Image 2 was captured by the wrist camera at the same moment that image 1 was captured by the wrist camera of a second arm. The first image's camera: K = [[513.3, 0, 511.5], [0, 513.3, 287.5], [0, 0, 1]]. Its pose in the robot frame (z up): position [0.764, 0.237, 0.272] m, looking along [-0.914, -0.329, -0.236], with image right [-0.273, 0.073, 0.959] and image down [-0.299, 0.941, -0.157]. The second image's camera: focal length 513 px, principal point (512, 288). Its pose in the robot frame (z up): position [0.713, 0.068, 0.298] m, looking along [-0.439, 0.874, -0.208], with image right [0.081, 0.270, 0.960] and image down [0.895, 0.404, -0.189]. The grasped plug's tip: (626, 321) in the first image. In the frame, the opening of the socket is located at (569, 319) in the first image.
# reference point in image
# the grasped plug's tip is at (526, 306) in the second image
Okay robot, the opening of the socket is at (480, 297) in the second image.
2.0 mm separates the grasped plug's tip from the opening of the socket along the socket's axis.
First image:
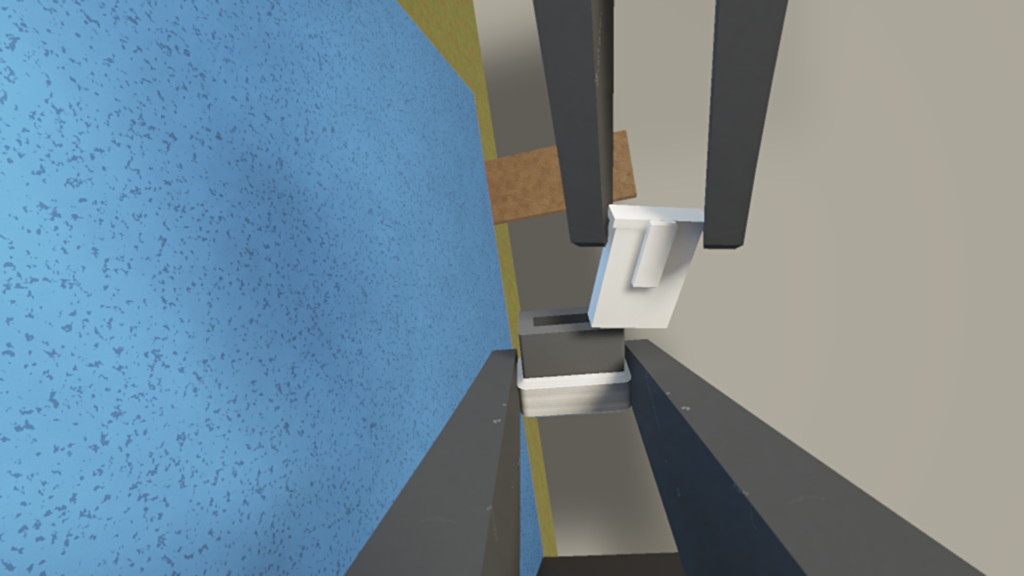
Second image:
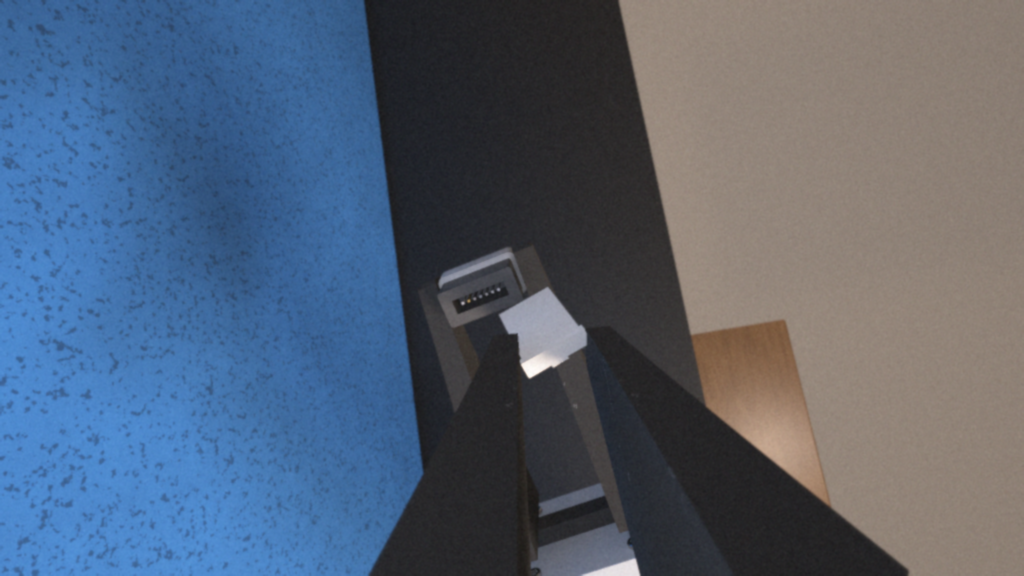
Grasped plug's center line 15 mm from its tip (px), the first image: (643, 267)
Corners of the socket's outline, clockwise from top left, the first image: (532, 317), (604, 311), (607, 321), (533, 326)
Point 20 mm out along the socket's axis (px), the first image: (564, 239)
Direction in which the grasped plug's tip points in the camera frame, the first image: [-0.09, 0.78, 0.61]
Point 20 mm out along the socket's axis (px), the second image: (475, 319)
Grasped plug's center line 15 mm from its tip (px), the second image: (541, 329)
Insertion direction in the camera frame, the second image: [0.00, -0.28, 0.96]
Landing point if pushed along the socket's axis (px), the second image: (526, 304)
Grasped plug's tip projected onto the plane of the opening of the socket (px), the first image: (626, 329)
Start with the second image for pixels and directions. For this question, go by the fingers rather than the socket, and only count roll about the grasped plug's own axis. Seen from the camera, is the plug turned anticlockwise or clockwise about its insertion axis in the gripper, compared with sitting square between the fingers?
Anticlockwise
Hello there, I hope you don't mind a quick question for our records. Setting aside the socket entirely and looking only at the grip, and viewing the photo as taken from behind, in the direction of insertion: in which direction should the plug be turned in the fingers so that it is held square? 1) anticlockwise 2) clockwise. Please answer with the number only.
2
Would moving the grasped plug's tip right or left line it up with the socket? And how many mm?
Left, 14.2 mm
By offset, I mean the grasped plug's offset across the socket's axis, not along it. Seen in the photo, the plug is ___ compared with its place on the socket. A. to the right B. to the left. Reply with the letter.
A
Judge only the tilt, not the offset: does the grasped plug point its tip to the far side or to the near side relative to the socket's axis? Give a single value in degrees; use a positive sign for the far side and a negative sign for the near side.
-8
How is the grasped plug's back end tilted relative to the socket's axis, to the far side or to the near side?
Far side
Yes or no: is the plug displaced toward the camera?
No
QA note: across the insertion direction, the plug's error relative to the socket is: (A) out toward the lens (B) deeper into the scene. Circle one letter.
B
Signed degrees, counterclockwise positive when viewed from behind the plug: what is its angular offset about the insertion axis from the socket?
+5
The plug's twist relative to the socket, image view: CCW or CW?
CCW
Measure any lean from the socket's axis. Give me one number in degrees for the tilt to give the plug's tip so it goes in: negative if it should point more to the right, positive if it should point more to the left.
-15°
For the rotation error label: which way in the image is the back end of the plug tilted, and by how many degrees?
Right, 15°
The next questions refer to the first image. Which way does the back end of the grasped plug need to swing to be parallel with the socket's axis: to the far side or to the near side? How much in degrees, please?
Far side, 12 degrees
